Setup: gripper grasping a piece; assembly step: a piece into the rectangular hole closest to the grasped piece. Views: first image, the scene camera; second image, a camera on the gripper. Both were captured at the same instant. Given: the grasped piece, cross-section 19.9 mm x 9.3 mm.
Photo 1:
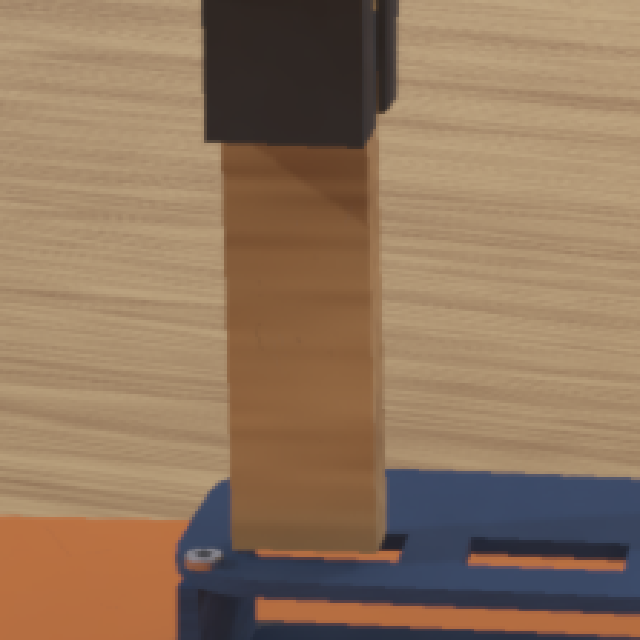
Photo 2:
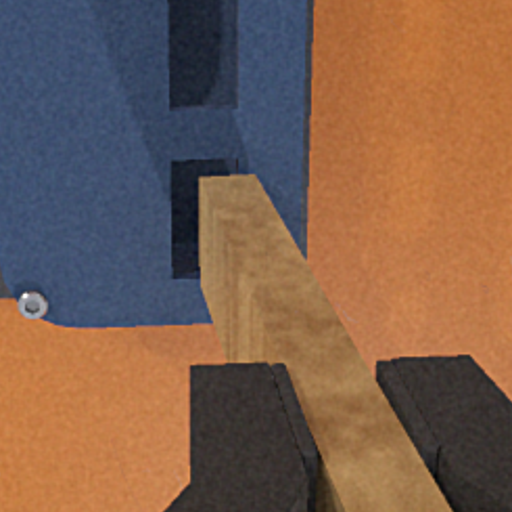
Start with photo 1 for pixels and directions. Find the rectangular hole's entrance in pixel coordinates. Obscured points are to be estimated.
[323, 544]
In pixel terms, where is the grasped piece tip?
[309, 539]
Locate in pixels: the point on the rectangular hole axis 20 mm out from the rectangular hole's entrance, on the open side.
[322, 403]
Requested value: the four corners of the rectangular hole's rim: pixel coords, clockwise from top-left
[251, 527], [408, 534], [396, 561], [236, 554]
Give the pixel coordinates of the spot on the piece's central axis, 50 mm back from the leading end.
[301, 187]
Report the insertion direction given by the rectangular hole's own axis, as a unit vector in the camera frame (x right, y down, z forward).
[0.00, 0.99, 0.12]
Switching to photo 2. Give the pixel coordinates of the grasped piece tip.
[227, 230]
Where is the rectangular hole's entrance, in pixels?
[204, 219]
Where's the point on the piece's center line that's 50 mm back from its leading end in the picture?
[302, 398]
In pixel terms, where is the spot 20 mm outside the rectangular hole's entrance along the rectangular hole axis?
[220, 271]
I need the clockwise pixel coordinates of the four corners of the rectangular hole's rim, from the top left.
[170, 160], [238, 157], [237, 277], [172, 279]
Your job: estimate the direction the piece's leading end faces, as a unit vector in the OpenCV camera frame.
[-0.04, -0.32, 0.95]
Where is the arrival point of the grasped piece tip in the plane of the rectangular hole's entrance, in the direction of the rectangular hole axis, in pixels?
[225, 226]
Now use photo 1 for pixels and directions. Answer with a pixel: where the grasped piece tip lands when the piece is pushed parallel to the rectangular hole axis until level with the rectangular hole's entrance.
[309, 552]
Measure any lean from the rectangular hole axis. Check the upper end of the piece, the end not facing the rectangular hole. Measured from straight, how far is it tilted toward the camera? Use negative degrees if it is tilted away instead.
2°
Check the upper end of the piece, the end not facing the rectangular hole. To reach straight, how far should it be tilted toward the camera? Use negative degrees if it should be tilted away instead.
-2°
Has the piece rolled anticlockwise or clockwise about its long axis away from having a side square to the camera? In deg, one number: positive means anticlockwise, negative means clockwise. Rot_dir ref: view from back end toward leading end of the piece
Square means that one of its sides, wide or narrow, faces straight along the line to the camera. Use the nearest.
-10
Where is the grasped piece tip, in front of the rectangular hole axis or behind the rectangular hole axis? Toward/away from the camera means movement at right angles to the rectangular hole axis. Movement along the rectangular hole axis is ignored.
in front
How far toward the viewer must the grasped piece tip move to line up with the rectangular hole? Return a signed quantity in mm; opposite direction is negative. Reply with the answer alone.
-3.3
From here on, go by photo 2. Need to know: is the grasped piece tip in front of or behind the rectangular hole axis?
behind
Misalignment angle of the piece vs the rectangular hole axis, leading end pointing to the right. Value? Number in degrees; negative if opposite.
-2
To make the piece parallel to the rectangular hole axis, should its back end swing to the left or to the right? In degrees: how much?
left, 2°
